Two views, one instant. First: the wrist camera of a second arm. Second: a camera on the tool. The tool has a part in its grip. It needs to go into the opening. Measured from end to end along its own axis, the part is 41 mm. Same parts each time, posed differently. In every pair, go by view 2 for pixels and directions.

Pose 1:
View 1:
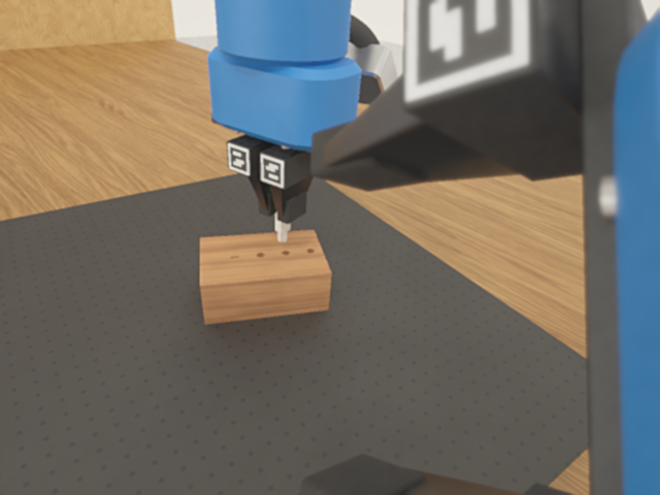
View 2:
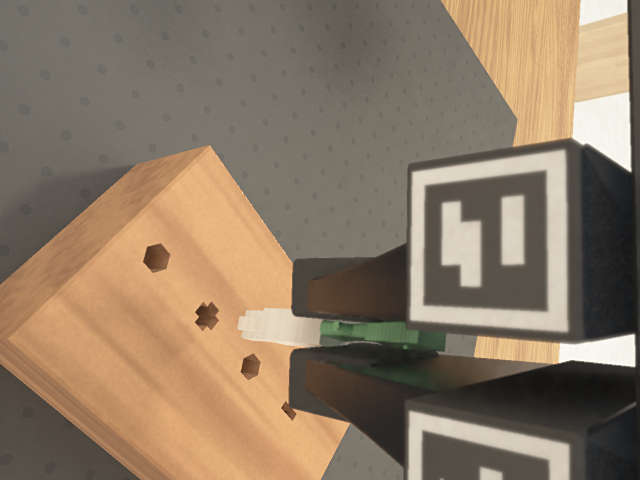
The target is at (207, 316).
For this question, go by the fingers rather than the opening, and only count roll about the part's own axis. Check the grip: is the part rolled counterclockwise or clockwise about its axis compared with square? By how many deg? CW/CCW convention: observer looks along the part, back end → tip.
12 deg clockwise
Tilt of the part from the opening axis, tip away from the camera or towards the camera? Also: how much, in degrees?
1 deg towards
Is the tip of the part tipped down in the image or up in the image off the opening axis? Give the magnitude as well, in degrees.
1 deg down
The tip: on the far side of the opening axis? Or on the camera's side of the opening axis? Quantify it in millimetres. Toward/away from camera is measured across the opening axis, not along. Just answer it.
2 mm to the far side
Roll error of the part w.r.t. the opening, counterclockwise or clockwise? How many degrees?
31 deg counterclockwise
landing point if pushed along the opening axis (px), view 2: (215, 321)

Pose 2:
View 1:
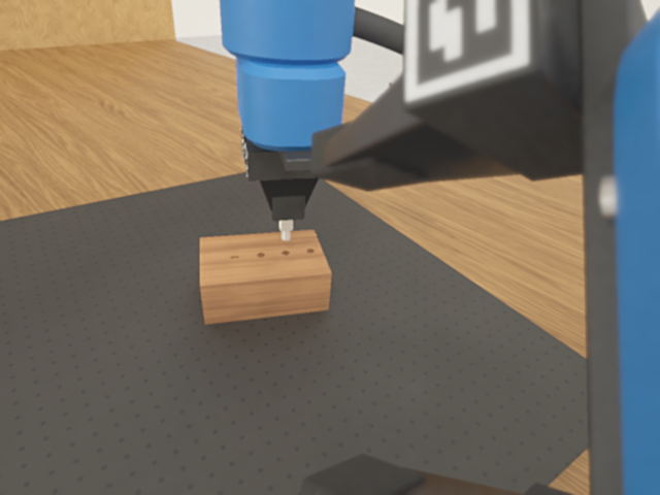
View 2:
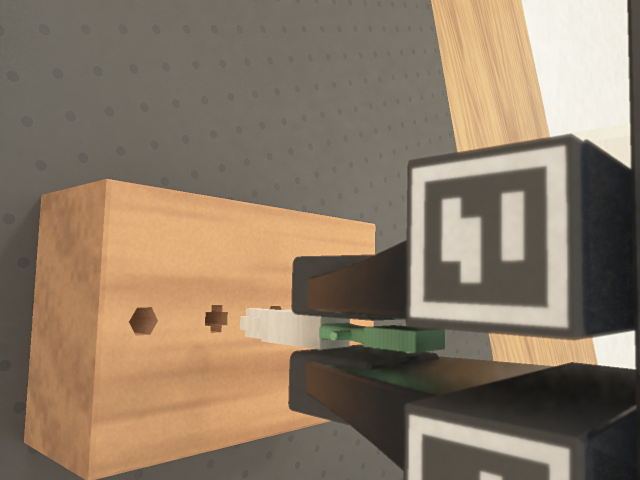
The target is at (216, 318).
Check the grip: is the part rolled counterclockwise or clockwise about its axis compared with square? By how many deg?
0 deg
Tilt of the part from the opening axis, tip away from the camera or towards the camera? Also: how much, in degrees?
0 deg
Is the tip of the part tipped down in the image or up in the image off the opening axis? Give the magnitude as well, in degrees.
0 deg
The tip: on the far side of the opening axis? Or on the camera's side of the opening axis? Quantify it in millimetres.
0 mm
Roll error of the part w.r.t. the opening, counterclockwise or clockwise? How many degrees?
0 deg
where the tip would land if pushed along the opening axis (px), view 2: (216, 318)

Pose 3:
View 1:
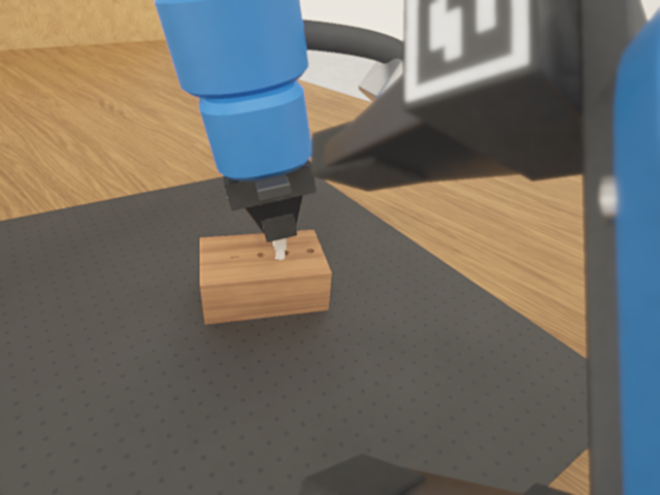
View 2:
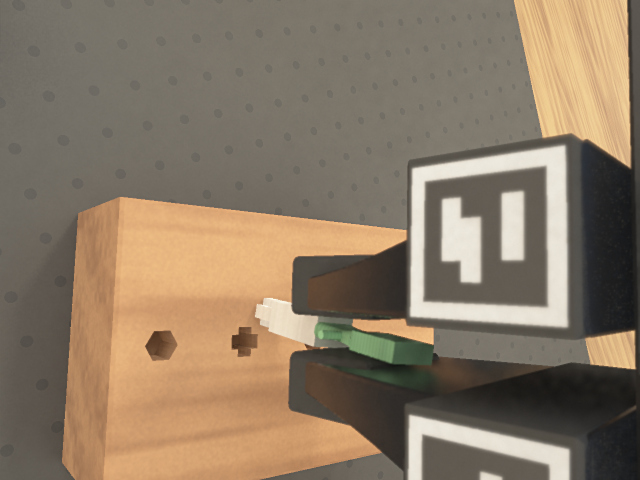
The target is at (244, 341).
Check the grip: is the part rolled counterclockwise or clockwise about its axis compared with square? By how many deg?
5 deg clockwise
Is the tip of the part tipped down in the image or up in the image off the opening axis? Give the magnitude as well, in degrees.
5 deg up
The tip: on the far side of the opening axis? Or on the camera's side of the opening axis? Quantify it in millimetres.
4 mm to the far side
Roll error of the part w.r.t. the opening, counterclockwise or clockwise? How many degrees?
5 deg clockwise
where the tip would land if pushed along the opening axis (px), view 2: (266, 311)

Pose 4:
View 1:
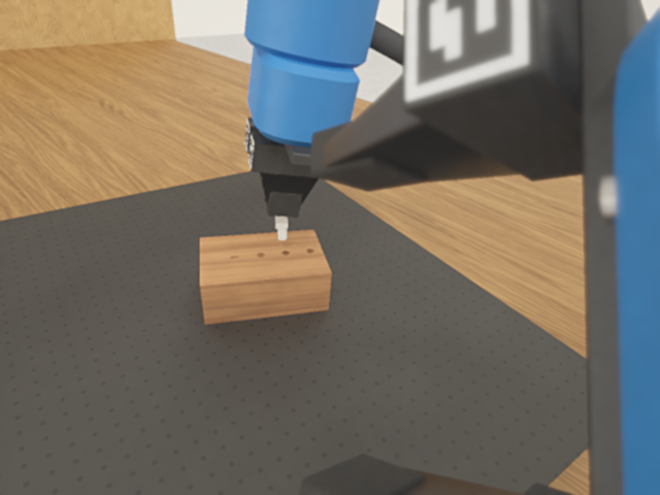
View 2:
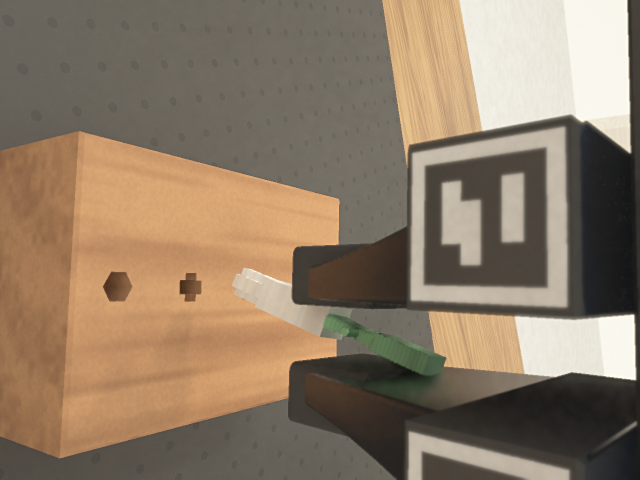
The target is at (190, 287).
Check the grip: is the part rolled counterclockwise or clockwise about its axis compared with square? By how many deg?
8 deg clockwise
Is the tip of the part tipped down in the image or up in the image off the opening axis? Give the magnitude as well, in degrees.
17 deg up
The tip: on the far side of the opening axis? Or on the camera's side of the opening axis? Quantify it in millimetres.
2 mm to the far side
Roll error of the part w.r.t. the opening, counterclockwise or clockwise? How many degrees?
9 deg clockwise
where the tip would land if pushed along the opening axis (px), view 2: (199, 280)

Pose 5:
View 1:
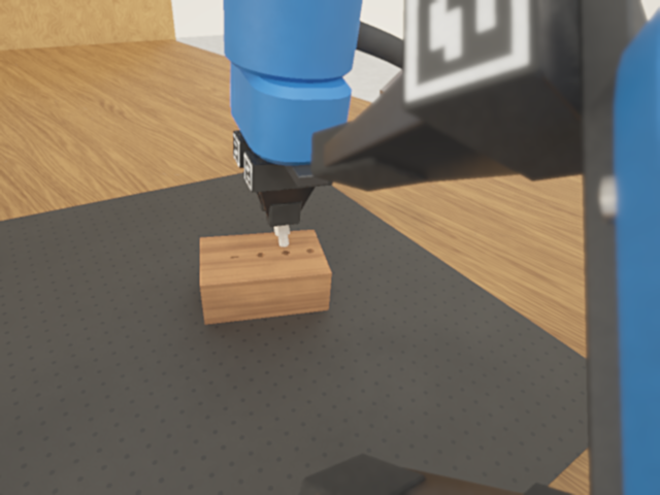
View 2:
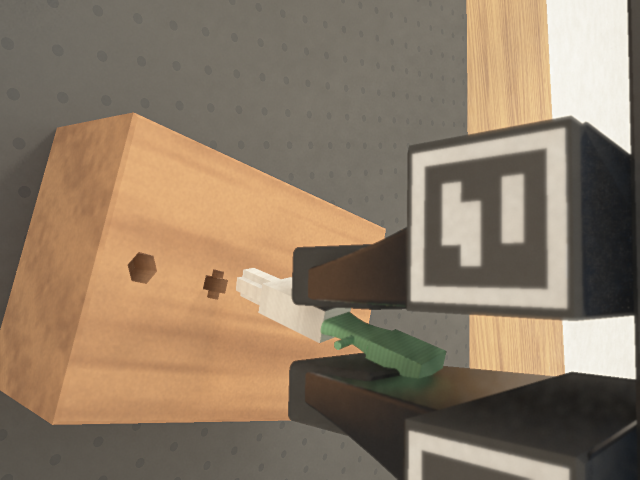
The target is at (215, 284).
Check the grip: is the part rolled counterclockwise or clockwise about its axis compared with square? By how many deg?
11 deg counterclockwise
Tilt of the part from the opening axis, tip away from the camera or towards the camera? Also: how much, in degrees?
6 deg towards
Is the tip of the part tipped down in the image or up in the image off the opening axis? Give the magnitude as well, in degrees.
12 deg up
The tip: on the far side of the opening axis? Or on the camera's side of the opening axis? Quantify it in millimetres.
1 mm to the far side
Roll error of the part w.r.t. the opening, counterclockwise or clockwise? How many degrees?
19 deg counterclockwise
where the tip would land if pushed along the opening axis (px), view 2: (222, 277)
